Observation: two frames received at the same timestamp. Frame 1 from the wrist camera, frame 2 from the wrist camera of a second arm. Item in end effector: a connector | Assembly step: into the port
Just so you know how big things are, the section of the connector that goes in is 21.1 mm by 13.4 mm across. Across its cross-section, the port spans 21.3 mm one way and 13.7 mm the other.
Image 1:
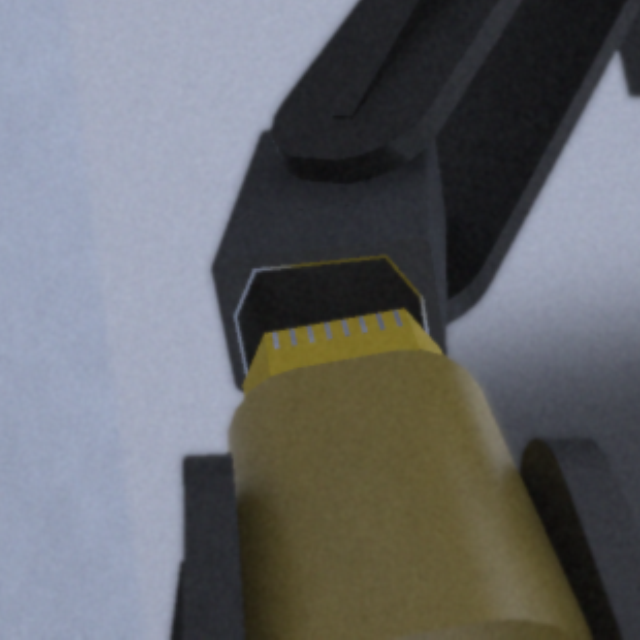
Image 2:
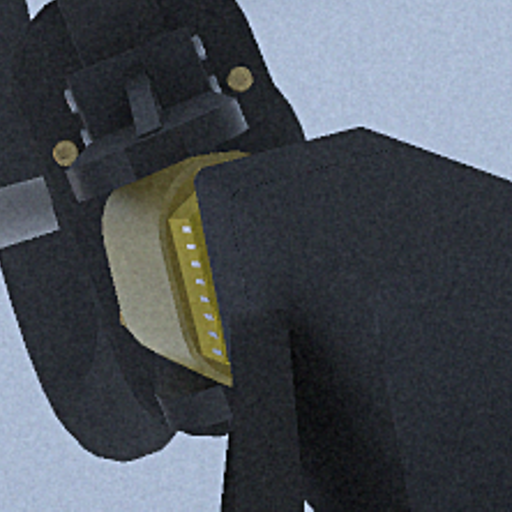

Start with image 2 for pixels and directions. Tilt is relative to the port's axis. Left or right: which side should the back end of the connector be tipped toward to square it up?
Left

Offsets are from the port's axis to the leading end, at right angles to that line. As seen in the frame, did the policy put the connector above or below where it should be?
Below

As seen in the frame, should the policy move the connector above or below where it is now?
Above

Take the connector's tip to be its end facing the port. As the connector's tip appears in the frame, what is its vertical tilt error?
Tip tilted up

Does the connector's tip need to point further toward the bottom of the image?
Yes
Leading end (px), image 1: [343, 376]
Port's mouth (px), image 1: [329, 318]
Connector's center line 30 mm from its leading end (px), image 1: [387, 553]
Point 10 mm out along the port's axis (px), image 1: [322, 362]
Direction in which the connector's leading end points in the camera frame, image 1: [-0.08, -0.30, 0.95]
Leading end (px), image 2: [269, 272]
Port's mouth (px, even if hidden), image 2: [307, 278]
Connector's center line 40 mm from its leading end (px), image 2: [185, 260]
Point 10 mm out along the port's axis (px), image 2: [274, 255]
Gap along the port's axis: 13.3 mm
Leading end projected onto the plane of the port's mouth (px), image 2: [313, 304]
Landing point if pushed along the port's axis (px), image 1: [351, 316]

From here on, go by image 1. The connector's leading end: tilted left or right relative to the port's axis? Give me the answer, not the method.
Left

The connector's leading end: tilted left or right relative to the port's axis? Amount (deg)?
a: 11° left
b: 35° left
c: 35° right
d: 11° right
a

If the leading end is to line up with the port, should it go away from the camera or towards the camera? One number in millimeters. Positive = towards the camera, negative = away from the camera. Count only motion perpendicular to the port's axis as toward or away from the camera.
-0.7

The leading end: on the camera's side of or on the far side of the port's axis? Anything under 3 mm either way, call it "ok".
ok
